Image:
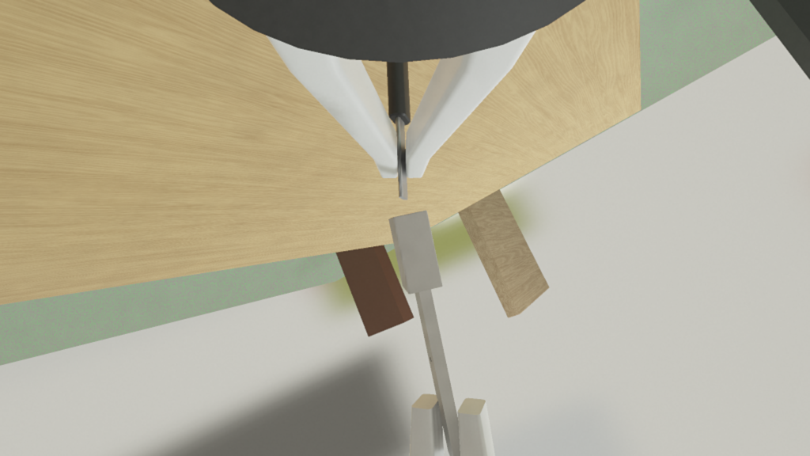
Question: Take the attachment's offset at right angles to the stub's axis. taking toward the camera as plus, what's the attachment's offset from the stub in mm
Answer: +27.5 mm
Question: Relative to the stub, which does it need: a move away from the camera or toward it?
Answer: away
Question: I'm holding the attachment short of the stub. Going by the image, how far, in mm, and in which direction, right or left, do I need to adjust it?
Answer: 0.8 mm, left
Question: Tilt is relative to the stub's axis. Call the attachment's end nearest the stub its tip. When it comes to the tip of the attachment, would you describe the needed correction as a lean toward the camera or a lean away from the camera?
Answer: Away
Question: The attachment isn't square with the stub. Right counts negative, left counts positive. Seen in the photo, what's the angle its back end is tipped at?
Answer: -9°
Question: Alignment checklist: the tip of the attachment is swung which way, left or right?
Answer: left
